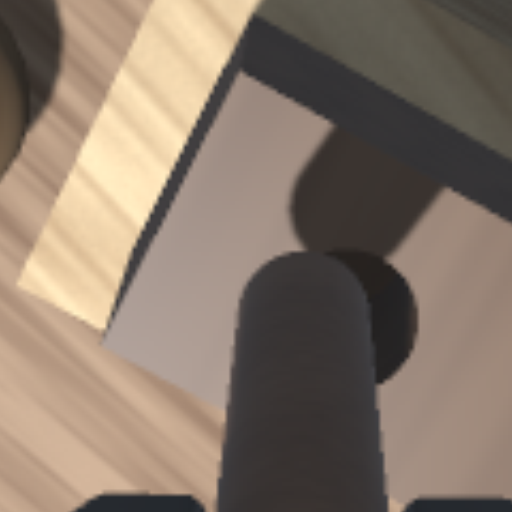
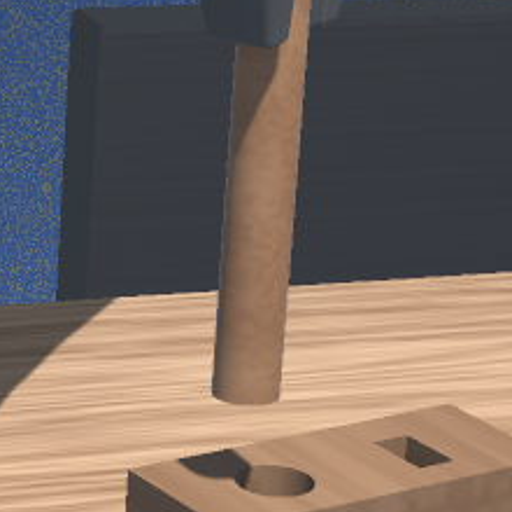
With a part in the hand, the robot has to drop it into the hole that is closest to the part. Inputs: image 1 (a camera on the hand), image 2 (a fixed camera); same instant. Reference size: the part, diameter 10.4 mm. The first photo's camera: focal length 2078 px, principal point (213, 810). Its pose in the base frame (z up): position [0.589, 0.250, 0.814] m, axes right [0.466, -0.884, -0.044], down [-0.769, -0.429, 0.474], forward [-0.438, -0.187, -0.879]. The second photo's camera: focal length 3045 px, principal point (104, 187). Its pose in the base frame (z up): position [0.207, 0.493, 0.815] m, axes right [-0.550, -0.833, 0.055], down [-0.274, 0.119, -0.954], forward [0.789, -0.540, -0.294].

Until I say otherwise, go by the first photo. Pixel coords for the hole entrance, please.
(345, 322)

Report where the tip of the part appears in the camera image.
(303, 317)

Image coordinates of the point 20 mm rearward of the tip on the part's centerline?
(302, 392)

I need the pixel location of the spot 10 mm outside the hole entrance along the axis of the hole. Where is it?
(346, 355)

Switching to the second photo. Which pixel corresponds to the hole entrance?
(274, 481)

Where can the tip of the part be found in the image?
(245, 393)

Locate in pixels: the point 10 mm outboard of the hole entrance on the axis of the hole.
(279, 419)

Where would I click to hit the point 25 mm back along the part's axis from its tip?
(257, 235)

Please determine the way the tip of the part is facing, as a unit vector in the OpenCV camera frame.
[-0.06, 0.96, 0.29]

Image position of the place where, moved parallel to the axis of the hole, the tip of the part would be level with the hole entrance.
(239, 482)

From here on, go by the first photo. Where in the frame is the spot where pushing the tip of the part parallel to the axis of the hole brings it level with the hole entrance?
(304, 272)

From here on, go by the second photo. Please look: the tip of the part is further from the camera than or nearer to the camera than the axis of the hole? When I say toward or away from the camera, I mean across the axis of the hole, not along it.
nearer

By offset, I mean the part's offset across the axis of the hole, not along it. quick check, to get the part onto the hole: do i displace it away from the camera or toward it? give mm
away from the camera, 1.5 mm

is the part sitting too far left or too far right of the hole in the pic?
too far left

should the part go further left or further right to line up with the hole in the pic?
further right

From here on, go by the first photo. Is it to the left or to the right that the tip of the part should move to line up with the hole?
right
